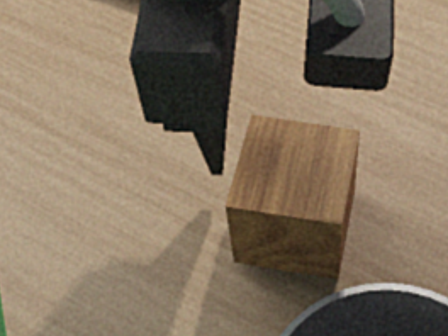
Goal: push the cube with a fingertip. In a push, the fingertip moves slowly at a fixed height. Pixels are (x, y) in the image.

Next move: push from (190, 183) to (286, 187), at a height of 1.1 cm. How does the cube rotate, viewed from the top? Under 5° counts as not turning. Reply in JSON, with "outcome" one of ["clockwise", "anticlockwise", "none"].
{"outcome": "clockwise"}
